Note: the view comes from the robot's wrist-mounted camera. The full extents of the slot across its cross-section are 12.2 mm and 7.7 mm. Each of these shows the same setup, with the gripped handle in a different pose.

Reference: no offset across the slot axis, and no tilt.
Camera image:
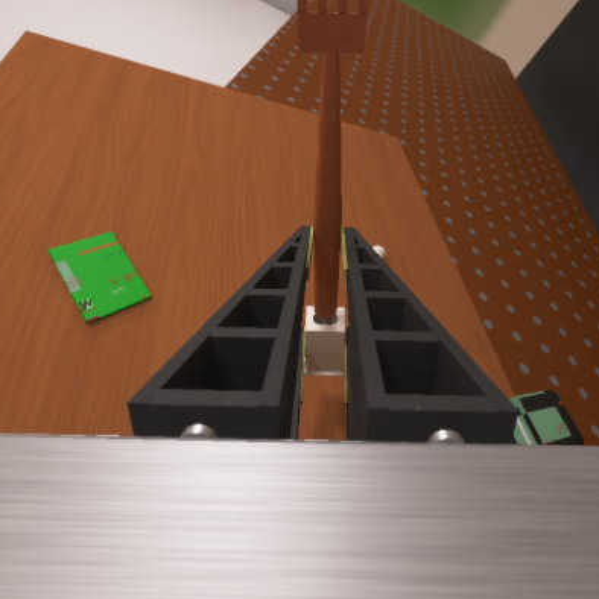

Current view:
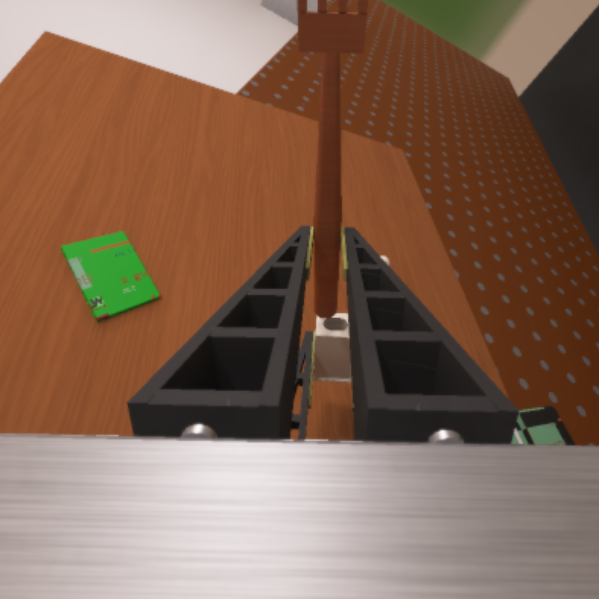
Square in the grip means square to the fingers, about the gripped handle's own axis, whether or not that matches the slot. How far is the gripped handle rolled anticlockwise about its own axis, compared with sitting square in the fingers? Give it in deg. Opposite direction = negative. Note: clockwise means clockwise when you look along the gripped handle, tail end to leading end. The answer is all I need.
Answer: 0
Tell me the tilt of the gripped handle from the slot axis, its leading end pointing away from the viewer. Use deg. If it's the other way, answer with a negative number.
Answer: 1
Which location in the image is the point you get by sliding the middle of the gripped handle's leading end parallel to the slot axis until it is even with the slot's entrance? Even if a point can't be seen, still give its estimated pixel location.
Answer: [324, 324]

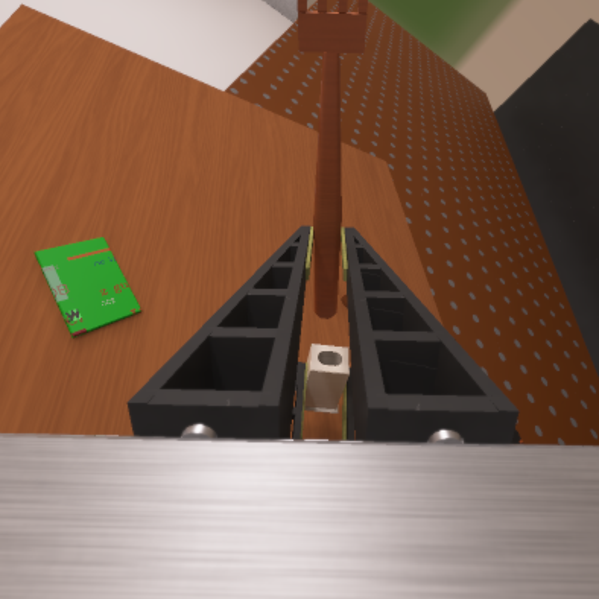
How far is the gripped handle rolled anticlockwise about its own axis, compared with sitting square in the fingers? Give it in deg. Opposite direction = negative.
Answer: 0
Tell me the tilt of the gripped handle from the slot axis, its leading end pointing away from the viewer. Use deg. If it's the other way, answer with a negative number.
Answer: 2
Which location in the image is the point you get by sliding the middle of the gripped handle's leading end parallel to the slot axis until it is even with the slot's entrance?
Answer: [319, 337]

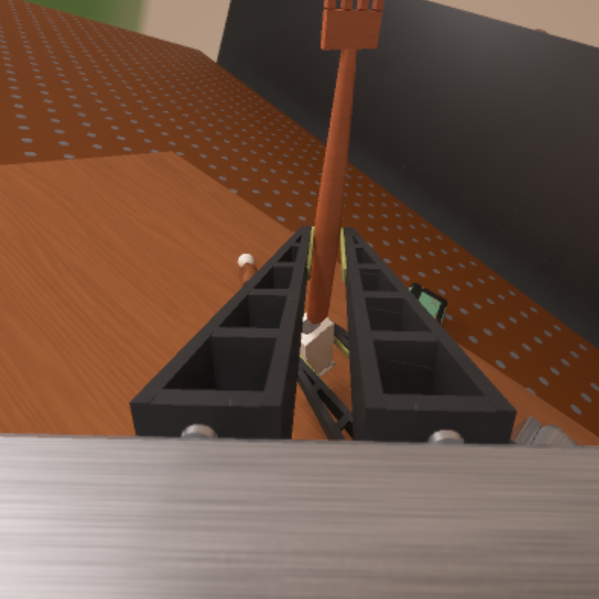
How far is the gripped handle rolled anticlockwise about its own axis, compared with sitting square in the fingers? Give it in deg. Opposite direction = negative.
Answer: 31
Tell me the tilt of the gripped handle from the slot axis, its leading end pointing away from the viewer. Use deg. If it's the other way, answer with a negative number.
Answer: -4
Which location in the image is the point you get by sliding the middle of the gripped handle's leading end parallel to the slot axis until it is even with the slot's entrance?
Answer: [316, 331]

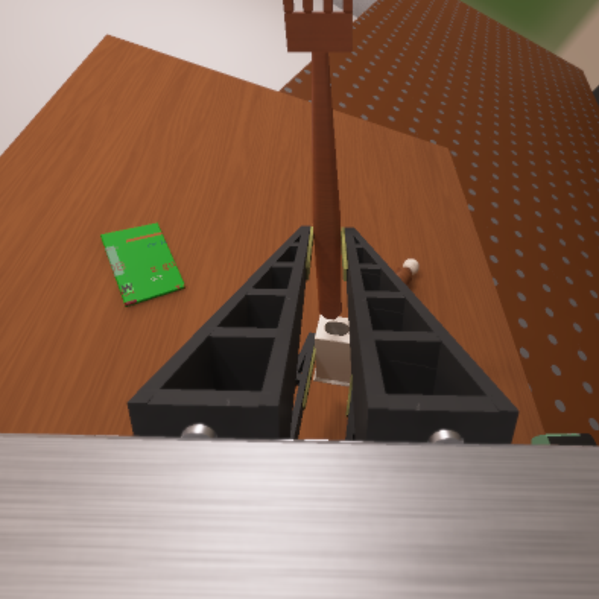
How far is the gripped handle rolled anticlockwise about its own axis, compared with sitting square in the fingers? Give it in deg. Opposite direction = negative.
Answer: -6
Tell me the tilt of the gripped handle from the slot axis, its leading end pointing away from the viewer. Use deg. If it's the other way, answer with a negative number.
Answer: 0
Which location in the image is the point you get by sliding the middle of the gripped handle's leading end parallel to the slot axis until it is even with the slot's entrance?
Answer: [330, 326]

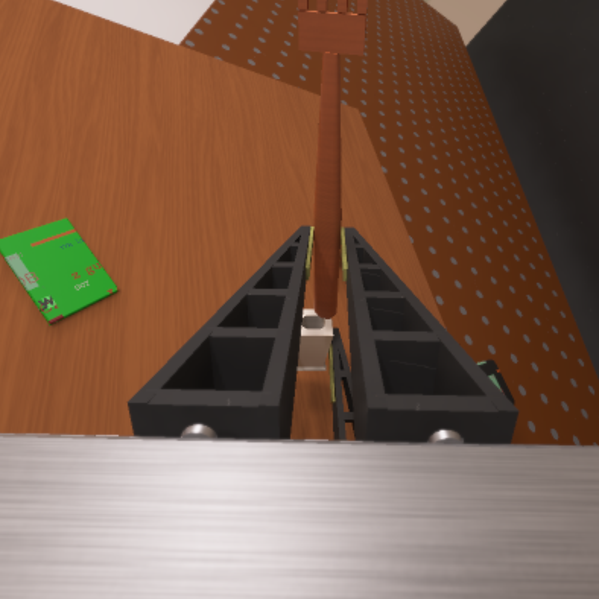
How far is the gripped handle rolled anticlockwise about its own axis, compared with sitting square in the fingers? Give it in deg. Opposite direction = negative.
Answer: -11
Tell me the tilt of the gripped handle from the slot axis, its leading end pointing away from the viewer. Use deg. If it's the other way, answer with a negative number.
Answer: -5
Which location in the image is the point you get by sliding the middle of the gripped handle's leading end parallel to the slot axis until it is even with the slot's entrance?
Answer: [323, 324]

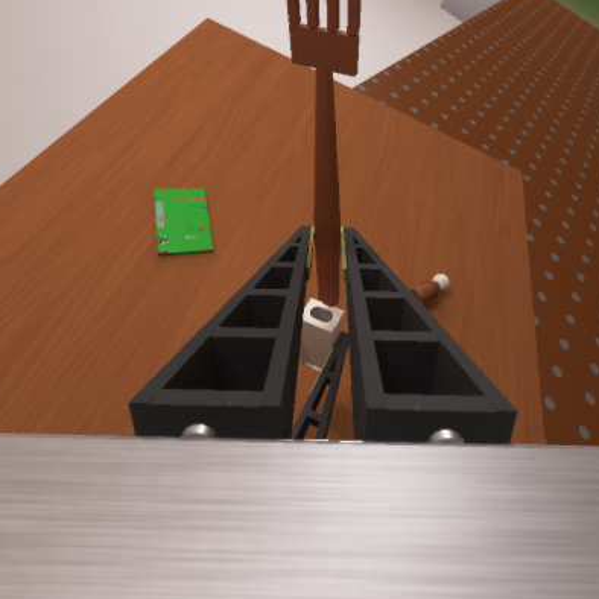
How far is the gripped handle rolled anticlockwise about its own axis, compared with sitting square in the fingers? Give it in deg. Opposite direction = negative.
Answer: -25
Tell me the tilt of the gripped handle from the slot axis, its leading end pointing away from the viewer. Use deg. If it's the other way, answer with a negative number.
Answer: 9
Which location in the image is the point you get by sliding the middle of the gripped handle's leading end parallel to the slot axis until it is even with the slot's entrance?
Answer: [328, 310]

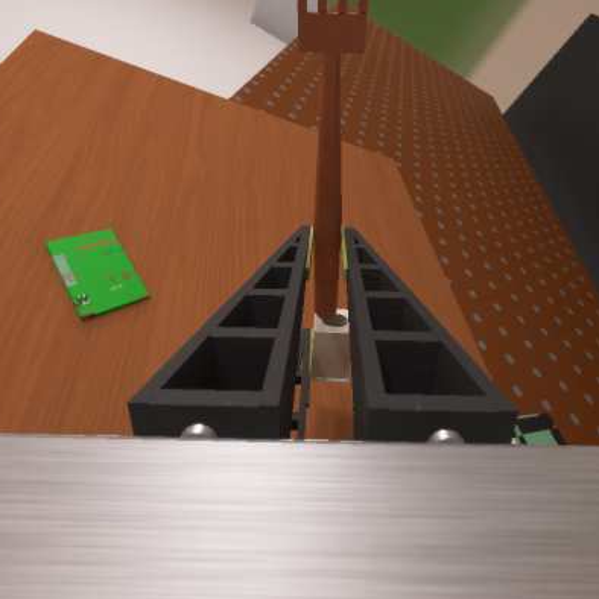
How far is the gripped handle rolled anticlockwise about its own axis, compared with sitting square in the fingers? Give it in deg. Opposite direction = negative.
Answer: 0
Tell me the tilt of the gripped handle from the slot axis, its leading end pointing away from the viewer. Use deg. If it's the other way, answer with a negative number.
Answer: 4
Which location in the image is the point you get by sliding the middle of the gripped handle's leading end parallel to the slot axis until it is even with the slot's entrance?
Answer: [325, 316]
